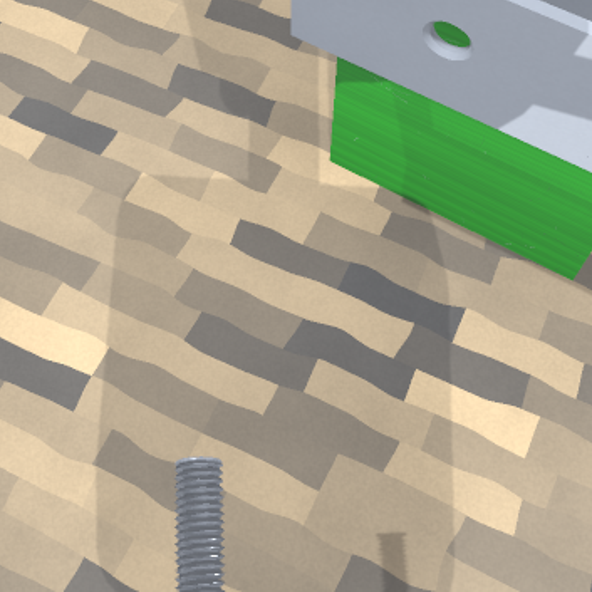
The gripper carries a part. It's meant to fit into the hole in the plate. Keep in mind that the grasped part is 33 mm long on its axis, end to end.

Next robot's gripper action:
Swing the part's back end 32.6° left and 5.9° away from the camera, pivoting on its tip. Shift the part 1 mm left. Then slide it straight in.

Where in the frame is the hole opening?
[447, 41]

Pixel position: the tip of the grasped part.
[198, 461]

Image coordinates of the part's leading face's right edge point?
[222, 461]

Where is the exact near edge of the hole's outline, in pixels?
[454, 29]

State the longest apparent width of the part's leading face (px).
47 px

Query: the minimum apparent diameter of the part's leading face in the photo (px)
10 px

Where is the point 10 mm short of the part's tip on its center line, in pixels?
[199, 547]

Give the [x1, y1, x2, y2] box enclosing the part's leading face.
[175, 456, 222, 466]

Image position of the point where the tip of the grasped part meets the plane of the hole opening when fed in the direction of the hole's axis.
[455, 45]

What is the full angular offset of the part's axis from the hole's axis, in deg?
33.1°
